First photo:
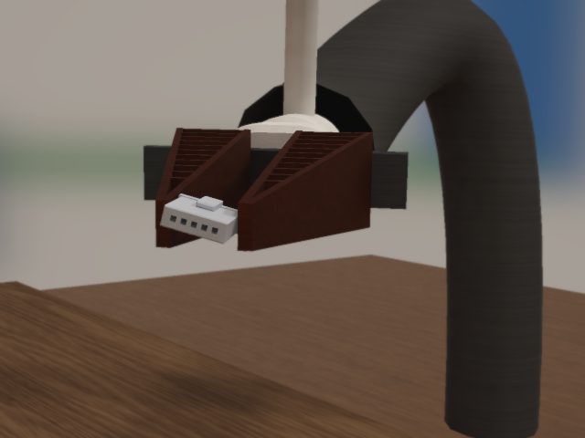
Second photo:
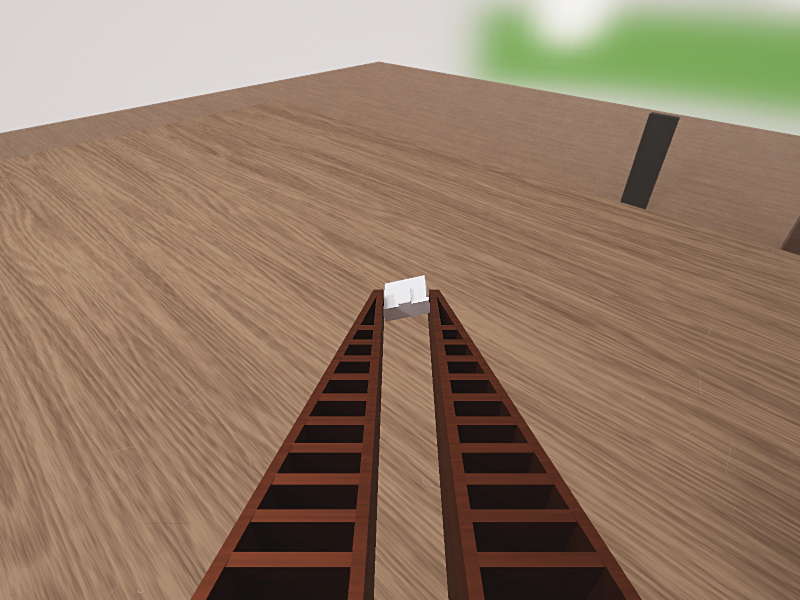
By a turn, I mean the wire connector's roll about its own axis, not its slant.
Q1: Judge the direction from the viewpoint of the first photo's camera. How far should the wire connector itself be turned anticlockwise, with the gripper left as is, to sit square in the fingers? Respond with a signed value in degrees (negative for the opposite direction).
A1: 14
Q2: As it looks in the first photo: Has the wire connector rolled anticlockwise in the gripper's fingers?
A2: No
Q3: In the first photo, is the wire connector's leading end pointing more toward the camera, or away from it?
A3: Toward
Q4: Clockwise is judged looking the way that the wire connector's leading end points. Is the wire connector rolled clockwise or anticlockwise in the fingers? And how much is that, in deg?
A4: 14° anticlockwise
